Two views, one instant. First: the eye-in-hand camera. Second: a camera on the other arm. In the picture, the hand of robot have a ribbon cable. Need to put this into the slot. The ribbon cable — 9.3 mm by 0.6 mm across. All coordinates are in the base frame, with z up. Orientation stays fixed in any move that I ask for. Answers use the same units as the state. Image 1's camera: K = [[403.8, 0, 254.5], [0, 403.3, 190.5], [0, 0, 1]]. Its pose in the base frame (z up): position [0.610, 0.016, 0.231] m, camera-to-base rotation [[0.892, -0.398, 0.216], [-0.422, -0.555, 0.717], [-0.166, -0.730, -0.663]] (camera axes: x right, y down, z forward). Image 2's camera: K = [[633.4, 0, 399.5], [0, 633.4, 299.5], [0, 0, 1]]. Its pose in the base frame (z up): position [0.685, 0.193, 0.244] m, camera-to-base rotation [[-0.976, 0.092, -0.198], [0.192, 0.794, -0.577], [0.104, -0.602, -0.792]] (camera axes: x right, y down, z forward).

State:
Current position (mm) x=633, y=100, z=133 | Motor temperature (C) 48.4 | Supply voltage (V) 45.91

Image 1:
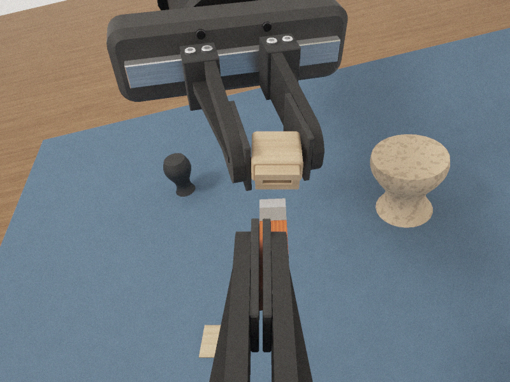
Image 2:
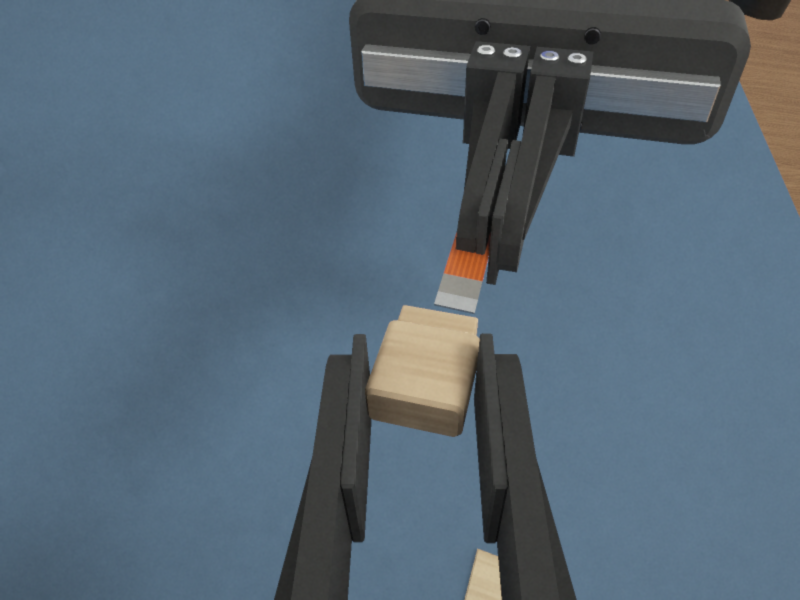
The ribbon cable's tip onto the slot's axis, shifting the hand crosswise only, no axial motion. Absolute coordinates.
x=635, y=99, z=135
